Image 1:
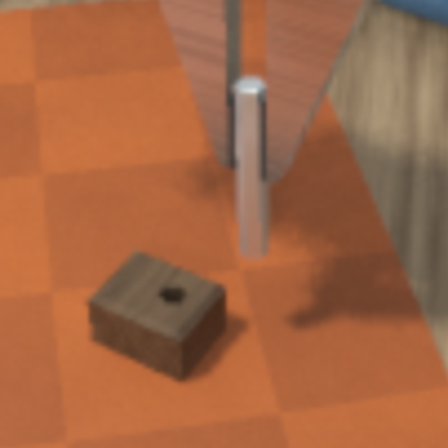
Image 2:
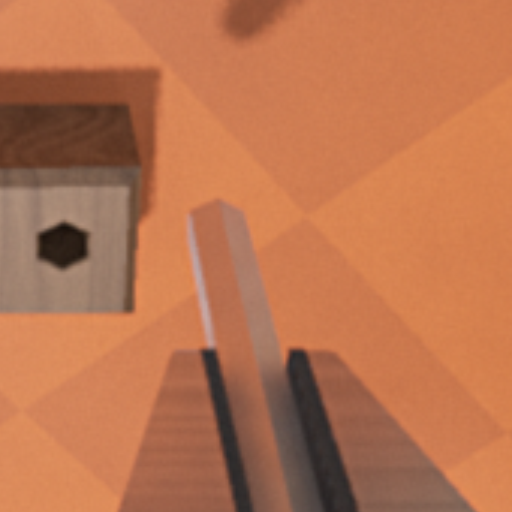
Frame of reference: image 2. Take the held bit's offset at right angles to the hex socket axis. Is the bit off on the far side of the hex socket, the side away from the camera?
No
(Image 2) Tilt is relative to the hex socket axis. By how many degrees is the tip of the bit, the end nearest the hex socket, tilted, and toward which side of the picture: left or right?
2° to the right
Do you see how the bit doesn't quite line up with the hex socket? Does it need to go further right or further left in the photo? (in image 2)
It needs to go further left.
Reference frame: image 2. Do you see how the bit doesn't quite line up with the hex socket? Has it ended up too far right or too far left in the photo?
It's ended up too far right.
